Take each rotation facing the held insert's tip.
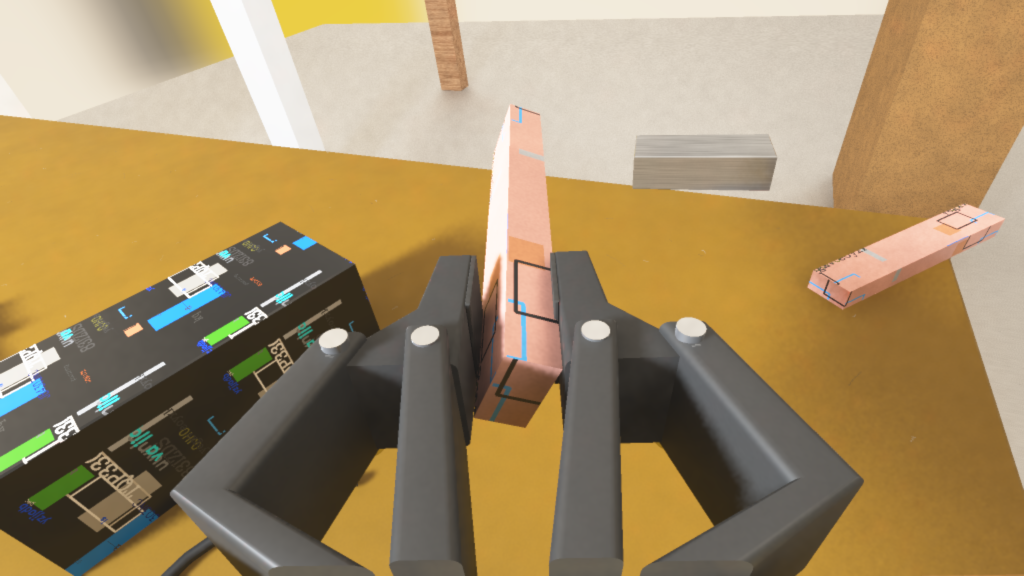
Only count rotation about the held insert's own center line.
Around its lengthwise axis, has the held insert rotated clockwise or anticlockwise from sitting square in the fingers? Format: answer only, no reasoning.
Anticlockwise

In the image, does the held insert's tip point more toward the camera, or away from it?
Away
